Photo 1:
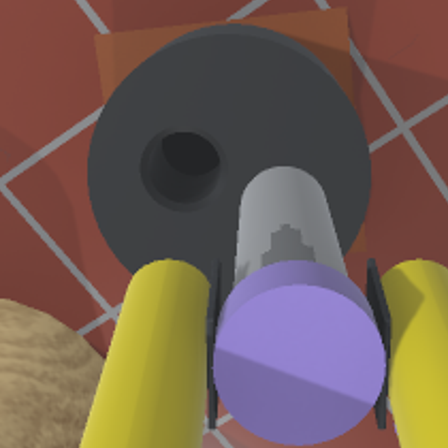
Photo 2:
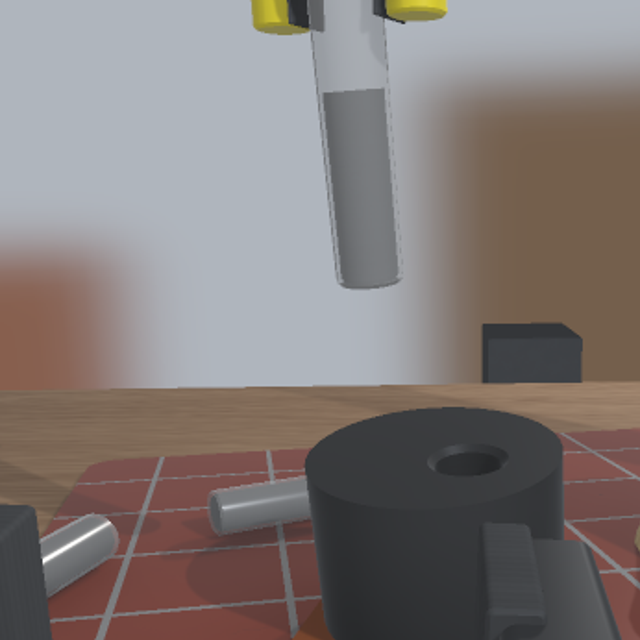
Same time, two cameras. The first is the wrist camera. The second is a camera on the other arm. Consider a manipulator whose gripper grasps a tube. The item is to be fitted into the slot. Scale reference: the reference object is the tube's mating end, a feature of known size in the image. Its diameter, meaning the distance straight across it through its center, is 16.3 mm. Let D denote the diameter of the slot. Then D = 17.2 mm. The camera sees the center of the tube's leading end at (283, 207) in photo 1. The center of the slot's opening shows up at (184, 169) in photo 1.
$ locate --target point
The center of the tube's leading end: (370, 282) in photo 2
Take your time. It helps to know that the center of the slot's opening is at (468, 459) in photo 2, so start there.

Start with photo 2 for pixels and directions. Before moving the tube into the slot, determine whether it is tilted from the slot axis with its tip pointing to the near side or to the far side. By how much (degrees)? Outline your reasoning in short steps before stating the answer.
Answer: If it were straight, the tube would be seen about 78° from end-on
It's seen about 78° from end-on
Its rear end leans 78 - 78 = 0°
=> 0°

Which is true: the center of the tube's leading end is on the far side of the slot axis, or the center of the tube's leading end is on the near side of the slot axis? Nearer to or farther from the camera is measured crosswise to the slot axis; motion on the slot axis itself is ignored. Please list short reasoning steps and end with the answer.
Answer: Photo 2: tip at (370, 282), slot at (468, 459)
Photo 1: tip at (283, 207), slot at (184, 169)
Let g be the gap along the axis, d the offset away from photo 2's camera, and s the offset to the right in photo 2
s ≈ -20.9 mm
In photo 2 it looks 43.9 mm out along the axis: 0.92 g + 0.4 d + 0.02 s = 43.9
In photo 1 it looks 20.1 mm across the axis (right is positive): 0.72 d - 0.69 s = 20.1
Solving: g = 44.7 mm, d = 7.9 mm
=> far side

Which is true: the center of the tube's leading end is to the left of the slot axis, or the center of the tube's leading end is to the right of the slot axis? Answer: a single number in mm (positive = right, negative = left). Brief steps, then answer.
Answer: Tip at (370, 282), slot at (468, 459)
Gap along the axis ≈ 44.9 mm
Pushed straight in, it lands at (386, 453)
Its miss has a component of 81.3 px left
Scale that way ≈ 3.9 px/mm
Offset = 81.3 / 3.9 = 20.8 mm
=> -20.8
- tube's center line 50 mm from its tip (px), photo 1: (291, 290)
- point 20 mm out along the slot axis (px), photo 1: (177, 187)
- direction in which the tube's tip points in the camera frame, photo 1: [0.00, -0.28, 0.96]
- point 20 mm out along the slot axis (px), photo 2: (464, 384)
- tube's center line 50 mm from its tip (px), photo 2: (350, 56)
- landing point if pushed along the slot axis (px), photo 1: (279, 163)
